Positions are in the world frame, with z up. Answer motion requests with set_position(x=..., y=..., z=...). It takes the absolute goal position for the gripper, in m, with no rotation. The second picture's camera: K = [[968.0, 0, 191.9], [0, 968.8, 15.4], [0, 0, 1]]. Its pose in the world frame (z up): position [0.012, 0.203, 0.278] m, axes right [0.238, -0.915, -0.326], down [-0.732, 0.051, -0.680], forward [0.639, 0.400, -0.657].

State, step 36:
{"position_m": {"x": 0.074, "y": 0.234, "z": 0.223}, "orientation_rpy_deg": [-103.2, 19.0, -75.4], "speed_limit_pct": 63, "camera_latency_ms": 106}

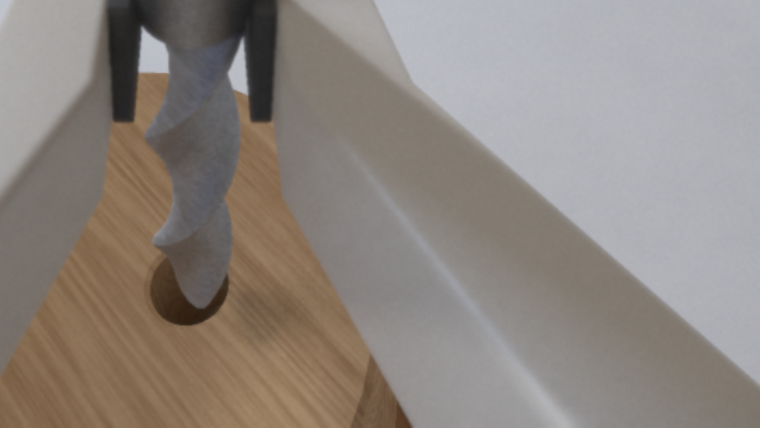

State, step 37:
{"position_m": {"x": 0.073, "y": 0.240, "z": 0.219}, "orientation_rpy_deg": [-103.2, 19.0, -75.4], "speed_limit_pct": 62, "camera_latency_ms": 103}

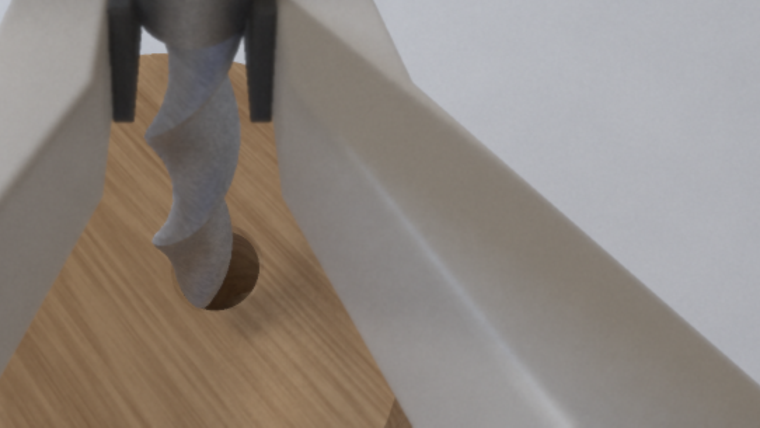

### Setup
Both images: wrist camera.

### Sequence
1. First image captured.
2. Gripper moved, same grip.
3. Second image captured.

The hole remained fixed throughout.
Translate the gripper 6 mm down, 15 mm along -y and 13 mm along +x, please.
set_position(x=0.086, y=0.225, z=0.213)

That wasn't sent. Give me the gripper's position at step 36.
{"x": 0.074, "y": 0.234, "z": 0.223}

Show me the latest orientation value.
[-103.2, 19.0, -75.4]
